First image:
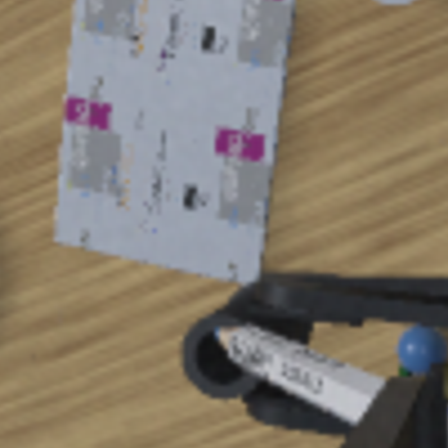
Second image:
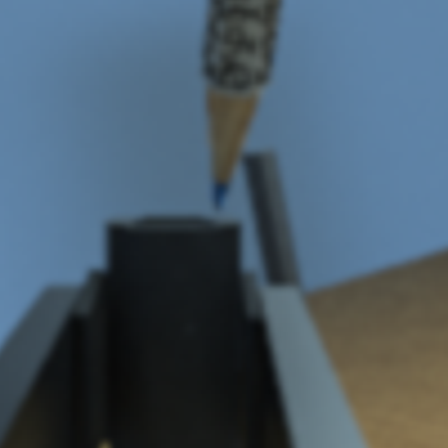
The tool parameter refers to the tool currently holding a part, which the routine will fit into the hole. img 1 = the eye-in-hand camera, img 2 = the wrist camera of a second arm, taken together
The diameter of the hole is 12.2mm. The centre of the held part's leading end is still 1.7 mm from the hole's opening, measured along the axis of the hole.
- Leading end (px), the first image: (217, 331)
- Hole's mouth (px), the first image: (221, 357)
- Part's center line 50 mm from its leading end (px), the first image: (298, 370)
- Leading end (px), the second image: (217, 208)
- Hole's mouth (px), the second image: (173, 220)
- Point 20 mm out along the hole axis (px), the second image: (173, 74)
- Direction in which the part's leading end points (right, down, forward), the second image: [-0.10, 0.88, 0.47]
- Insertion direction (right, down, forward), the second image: [0.00, 1.00, -0.10]
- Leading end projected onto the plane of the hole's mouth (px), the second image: (217, 220)
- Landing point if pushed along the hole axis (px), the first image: (219, 330)
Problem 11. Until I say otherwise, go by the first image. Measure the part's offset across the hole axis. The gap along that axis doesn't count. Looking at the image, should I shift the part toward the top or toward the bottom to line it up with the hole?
Shift it toward the bottom of the image.
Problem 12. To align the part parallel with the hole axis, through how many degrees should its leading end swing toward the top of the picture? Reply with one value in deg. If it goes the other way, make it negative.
2
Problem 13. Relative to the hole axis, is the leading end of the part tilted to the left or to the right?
Left
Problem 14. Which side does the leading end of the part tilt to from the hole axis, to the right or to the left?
Left
